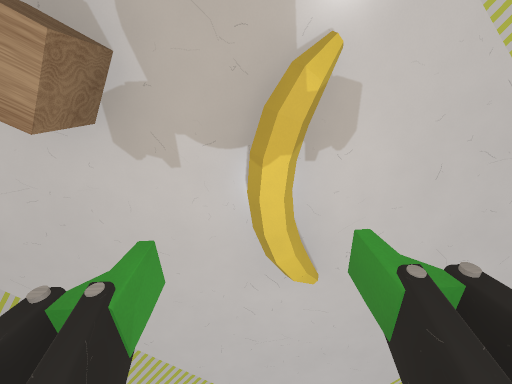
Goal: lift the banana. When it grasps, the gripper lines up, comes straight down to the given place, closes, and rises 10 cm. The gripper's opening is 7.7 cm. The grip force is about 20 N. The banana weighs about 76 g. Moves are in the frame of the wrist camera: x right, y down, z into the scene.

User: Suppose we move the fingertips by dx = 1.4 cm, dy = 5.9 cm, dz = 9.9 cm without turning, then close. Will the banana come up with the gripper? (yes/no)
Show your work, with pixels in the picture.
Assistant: Open fingertips: (227, 295) and (317, 290)
Their height above the table: 0.7 cm
Way in: clear.
The fingers overlap it by 0.2 cm from their tips.
They only catch its edge, so the first finger pushes it aside.
Answer: no

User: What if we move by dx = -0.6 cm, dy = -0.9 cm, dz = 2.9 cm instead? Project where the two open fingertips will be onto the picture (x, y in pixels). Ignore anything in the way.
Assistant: (171, 228) and (315, 221)

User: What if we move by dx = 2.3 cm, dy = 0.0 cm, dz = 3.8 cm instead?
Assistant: (228, 241) and (362, 234)

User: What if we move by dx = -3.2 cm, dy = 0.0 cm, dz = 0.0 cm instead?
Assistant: (81, 262) and (272, 252)

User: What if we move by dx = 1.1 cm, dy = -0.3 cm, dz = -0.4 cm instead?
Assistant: (183, 257) and (382, 246)

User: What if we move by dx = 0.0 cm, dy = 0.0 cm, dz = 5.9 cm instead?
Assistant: (198, 234) and (313, 228)

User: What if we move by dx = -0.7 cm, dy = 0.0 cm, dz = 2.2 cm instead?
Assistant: (165, 248) and (318, 240)
